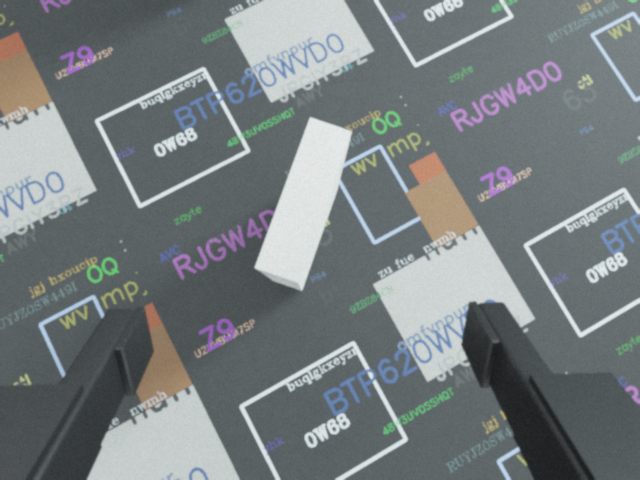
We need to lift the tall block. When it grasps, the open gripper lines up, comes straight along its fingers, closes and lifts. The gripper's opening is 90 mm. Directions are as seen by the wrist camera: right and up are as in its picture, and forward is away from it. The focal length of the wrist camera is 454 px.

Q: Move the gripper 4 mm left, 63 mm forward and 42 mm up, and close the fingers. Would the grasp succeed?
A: Yes.

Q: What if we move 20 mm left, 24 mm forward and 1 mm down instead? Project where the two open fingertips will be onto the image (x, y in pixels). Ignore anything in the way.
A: (118, 318) and (383, 313)
